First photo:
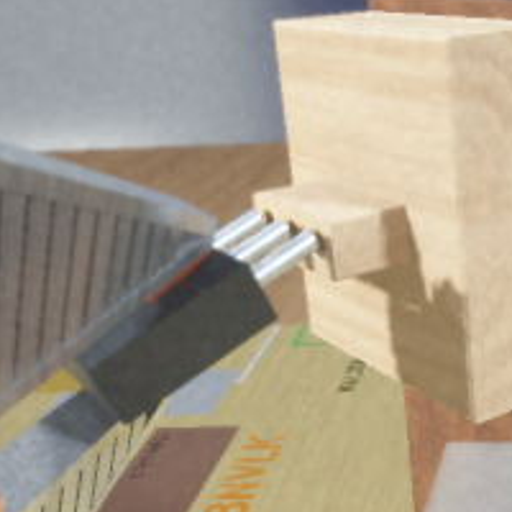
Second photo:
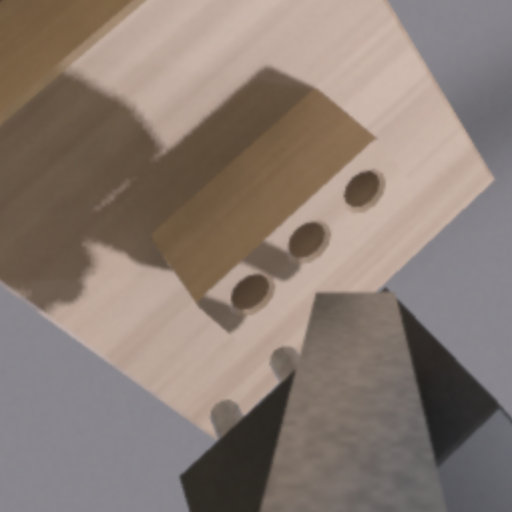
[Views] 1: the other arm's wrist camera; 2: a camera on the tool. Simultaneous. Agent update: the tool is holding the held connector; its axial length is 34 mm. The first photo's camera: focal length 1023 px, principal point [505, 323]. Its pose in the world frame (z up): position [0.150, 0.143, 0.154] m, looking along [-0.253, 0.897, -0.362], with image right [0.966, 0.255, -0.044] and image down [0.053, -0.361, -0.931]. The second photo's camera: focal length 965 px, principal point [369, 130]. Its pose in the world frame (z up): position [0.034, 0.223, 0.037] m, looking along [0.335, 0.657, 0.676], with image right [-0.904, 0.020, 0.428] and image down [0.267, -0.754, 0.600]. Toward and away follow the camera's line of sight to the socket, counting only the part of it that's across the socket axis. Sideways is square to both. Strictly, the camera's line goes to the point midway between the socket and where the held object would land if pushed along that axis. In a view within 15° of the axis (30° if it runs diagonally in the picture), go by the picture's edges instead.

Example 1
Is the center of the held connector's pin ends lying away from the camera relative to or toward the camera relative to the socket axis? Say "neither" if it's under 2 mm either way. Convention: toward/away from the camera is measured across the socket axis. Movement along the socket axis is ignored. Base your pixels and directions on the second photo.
Away
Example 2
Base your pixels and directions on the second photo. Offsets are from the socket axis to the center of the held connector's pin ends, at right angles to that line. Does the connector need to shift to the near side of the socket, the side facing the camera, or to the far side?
near
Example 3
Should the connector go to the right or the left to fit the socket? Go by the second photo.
It should go to the right.
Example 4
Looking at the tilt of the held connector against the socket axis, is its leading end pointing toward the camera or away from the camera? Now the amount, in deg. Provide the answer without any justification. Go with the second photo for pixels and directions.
Away, 20 deg
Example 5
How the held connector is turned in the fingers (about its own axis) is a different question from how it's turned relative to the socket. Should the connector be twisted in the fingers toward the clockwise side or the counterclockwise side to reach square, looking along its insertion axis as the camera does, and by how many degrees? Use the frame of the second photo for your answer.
the clockwise side, 29 degrees
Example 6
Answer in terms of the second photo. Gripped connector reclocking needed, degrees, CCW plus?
-29°
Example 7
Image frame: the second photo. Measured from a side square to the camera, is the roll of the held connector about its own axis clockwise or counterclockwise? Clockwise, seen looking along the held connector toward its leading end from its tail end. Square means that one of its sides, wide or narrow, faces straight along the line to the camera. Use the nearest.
Counterclockwise
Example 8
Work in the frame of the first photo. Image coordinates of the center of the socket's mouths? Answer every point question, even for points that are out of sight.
[292, 235]
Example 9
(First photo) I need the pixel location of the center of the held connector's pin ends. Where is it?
[284, 228]
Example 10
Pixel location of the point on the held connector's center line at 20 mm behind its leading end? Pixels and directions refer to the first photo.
[164, 308]
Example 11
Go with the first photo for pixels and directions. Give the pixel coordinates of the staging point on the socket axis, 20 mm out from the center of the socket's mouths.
[166, 264]
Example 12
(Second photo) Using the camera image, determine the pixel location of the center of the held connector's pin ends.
[284, 360]
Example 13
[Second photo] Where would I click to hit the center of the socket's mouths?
[308, 242]
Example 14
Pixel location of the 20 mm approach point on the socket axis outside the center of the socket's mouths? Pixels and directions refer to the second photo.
[415, 358]
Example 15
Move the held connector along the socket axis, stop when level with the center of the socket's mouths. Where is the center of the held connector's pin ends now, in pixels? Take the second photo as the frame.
[258, 326]
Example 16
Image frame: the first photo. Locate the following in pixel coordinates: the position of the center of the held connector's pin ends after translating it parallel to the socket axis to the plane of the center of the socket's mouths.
[320, 220]
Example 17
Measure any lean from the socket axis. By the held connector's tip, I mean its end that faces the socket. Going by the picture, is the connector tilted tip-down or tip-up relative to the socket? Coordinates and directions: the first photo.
tip-up
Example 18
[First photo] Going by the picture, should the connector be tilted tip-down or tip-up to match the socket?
tip-down
